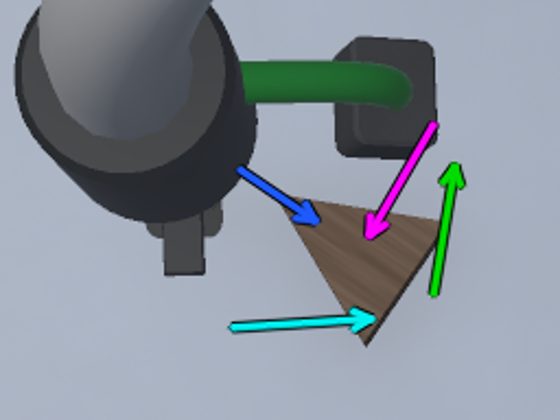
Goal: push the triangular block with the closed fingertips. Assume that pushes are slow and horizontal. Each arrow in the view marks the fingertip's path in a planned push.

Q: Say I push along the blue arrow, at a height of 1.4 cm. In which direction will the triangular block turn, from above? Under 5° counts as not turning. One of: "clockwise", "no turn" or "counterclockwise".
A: no turn
